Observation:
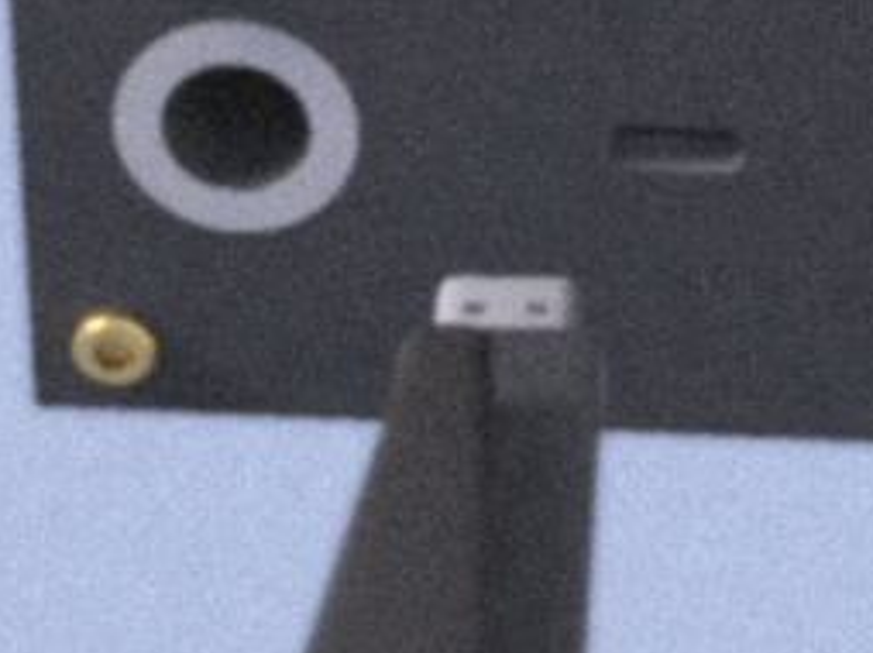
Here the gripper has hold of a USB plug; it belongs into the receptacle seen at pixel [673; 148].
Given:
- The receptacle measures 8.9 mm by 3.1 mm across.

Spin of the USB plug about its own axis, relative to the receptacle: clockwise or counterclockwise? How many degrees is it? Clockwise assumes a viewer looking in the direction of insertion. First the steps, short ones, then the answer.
Across its tip, its midline runs from (440, 291) to (578, 292)
Matched to the receptacle, that would run from (440, 288) to (578, 295)
So it's rolled about 3° counterclockwise
Answer: Counterclockwise, 3°

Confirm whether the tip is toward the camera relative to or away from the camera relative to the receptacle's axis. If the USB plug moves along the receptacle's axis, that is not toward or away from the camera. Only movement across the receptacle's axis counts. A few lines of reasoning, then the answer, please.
Tip at (509, 292), receptacle at (673, 148)
Gap along the axis ≈ 7.8 mm
Pushed straight in, it lands at (516, 221)
Its miss has a component of 81.5 px away from the camera
Scale that way ≈ 13.88 px/mm
Offset = 81.5 / 13.88 = 5.9 mm
Answer: Away

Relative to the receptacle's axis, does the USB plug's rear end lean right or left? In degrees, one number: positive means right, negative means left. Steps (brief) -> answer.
Tip at (509, 292)
10 mm back along its center line: (498, 396)
If it were straight, that would be at (500, 389)
The difference has a component of 1.9 px left
At about 17.58 px/mm, that's 1.9 / 17.58 = 0.1 mm
Its rear end leans asin(0.1 / 10) = 1° that way, so its tip points right
Answer: -1

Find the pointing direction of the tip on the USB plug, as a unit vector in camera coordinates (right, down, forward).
[0.01, -0.57, 0.82]

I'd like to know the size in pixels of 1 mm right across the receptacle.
16.5

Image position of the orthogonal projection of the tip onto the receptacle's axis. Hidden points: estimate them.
(672, 217)
